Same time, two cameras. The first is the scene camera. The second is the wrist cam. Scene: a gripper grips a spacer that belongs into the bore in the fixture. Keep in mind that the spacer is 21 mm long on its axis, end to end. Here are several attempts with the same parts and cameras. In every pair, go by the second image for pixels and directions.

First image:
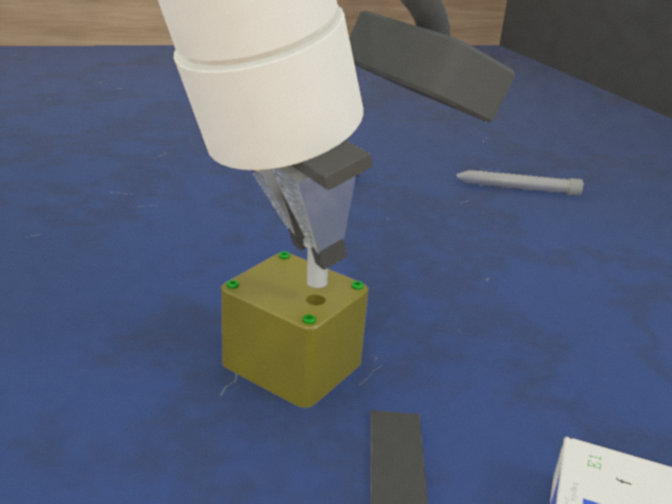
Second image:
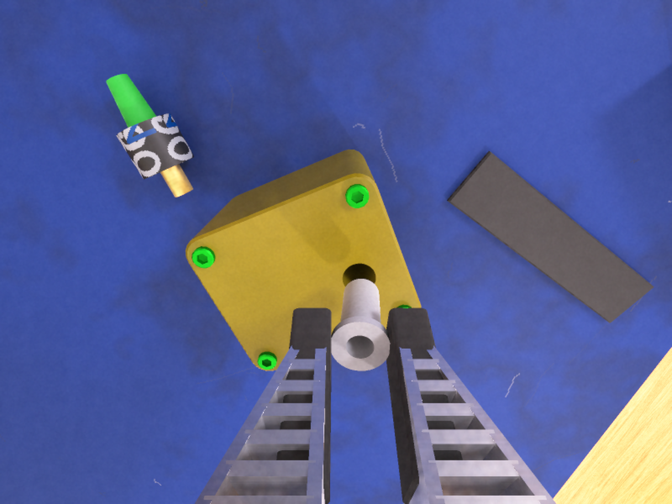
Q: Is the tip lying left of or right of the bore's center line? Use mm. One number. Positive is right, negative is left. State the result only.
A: 0.0
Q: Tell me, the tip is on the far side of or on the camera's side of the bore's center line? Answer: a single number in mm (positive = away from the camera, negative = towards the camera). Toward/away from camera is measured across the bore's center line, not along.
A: -0.1
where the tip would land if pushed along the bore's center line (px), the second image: (359, 278)

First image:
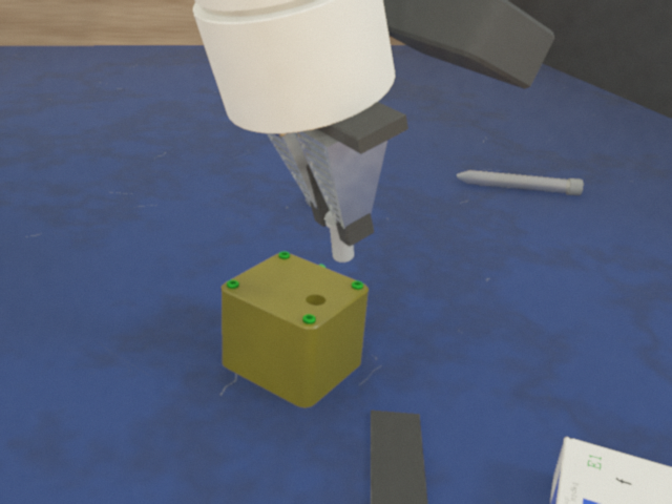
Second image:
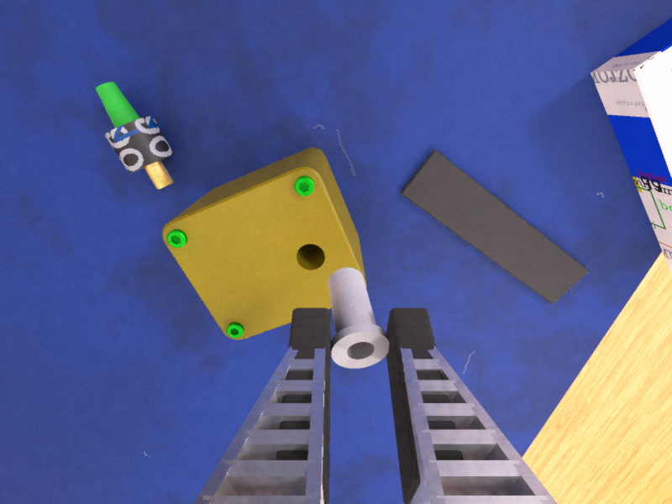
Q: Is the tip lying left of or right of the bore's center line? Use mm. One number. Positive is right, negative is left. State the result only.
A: 10.2
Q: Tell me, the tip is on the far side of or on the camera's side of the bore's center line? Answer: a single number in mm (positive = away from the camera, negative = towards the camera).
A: -6.4
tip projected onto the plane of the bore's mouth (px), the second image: (343, 240)

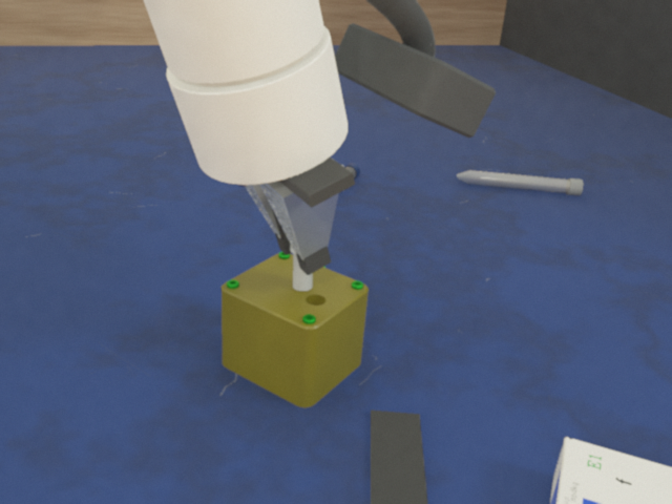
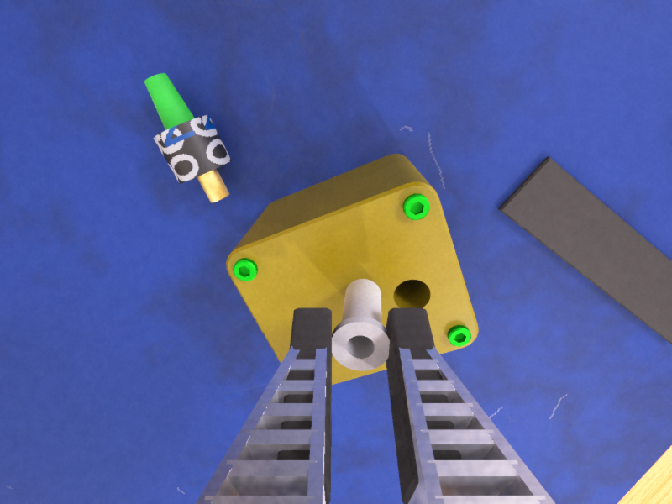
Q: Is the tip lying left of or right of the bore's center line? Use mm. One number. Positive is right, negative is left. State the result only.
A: -12.1
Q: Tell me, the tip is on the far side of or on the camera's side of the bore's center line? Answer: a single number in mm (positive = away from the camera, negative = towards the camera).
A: -2.8
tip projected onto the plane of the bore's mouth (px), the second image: (363, 293)

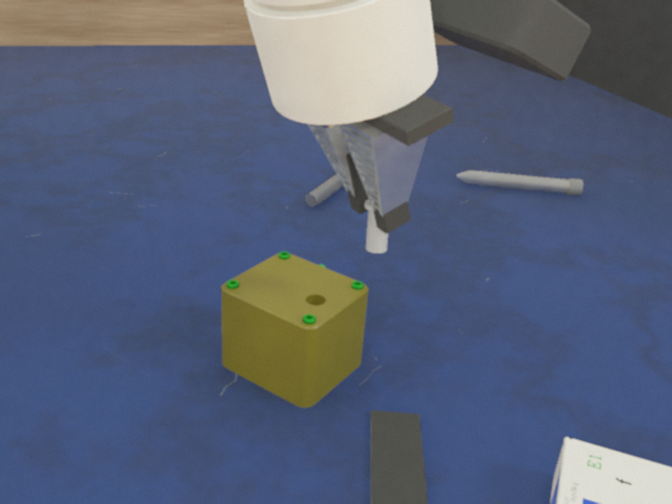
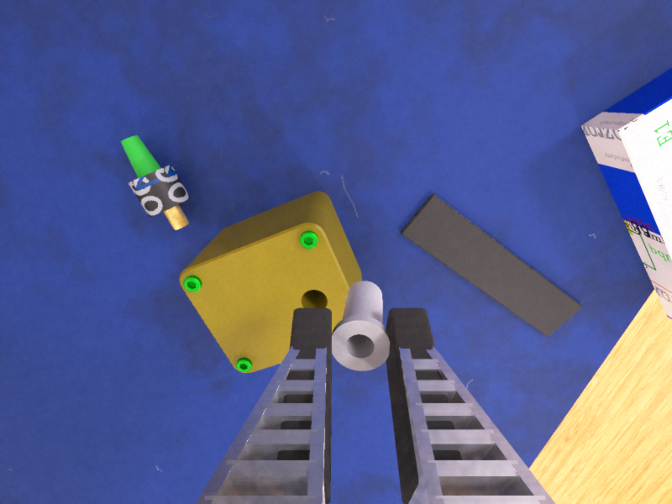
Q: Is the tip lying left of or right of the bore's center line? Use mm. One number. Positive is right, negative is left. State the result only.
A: 14.8
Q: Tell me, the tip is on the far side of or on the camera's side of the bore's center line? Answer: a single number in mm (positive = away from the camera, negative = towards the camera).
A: -20.0
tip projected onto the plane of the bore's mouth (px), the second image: (360, 251)

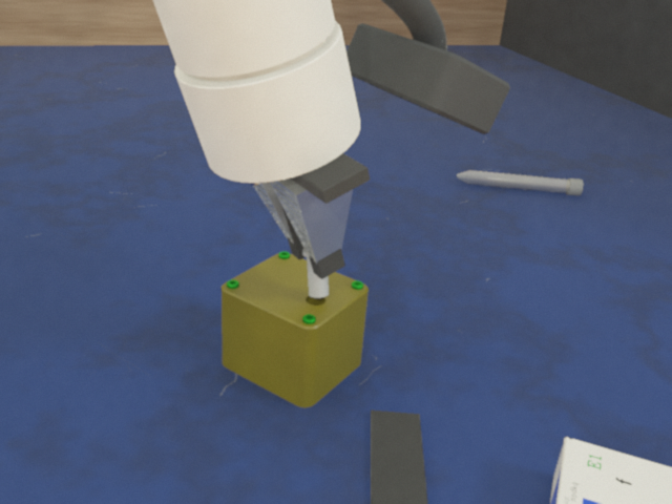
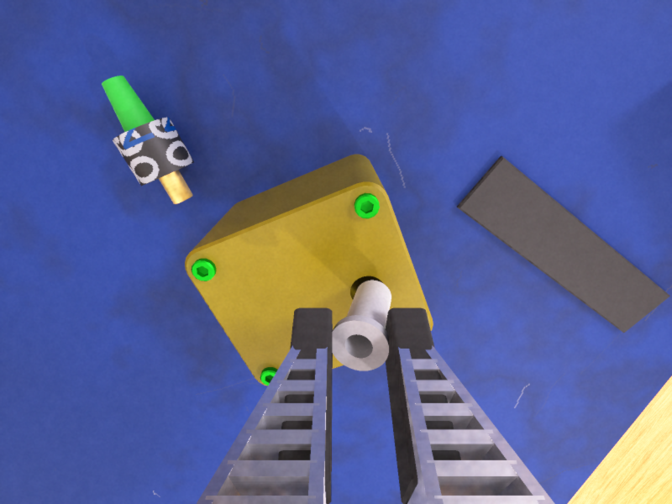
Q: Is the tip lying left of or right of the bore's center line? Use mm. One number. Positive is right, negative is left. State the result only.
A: 1.3
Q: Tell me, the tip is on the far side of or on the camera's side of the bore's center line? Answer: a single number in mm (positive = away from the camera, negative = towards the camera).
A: -0.5
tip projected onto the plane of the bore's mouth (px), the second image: (372, 289)
